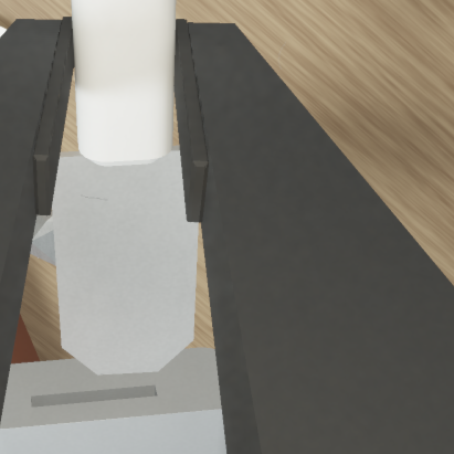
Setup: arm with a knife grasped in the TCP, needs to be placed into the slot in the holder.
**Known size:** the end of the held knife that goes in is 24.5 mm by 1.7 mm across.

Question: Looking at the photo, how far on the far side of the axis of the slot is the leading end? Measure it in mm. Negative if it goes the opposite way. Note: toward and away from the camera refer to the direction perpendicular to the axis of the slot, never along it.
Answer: -4

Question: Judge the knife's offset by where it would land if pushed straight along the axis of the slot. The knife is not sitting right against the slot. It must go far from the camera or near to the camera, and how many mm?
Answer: Far from the camera, by 4 mm.

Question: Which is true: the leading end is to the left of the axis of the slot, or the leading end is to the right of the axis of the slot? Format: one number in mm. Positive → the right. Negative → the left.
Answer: 7

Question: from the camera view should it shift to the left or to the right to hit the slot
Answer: to the left

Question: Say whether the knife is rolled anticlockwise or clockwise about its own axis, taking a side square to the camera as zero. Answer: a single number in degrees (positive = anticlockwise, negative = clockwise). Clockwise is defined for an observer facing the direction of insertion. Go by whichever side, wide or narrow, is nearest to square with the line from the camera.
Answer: 5.6

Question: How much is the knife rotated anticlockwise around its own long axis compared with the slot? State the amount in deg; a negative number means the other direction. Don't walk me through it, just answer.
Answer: -2.5

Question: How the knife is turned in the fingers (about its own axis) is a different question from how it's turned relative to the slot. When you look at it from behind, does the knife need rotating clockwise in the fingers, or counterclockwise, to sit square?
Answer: clockwise

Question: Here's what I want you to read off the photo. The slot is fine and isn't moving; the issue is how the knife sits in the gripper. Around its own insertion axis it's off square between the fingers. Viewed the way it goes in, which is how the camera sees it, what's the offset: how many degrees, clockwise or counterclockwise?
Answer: 6.6 degrees counterclockwise

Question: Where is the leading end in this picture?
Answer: (127, 371)

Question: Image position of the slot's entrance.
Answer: (93, 396)

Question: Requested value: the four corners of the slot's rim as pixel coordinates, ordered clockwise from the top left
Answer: (30, 396), (154, 384), (157, 395), (31, 407)

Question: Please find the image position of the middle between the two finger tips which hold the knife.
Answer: (123, 41)

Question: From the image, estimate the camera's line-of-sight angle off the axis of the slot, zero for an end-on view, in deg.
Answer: 41.0

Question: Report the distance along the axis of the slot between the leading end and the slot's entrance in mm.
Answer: 11 mm

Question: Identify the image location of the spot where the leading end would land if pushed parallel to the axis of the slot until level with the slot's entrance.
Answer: (128, 411)

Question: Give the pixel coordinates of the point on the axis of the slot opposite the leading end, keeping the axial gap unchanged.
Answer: (92, 357)

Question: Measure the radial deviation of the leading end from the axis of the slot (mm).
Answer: 8
